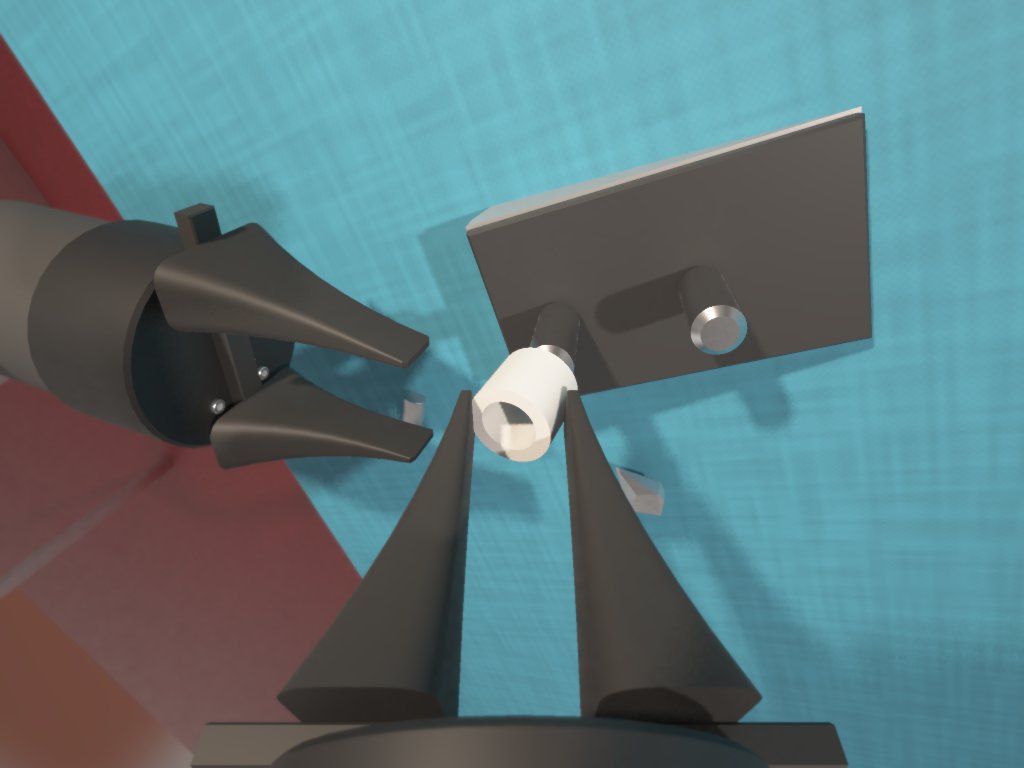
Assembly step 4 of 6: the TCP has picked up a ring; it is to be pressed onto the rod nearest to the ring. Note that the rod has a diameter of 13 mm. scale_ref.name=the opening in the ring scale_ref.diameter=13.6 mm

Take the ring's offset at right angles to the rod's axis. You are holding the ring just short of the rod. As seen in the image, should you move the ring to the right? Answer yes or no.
Yes
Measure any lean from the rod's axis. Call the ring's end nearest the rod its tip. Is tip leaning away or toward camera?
toward
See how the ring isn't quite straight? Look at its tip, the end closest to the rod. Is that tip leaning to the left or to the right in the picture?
Right
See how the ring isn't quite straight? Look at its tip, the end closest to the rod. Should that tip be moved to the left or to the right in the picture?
Left
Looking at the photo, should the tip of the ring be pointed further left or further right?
It should be pointed further left.
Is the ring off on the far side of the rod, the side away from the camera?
Yes
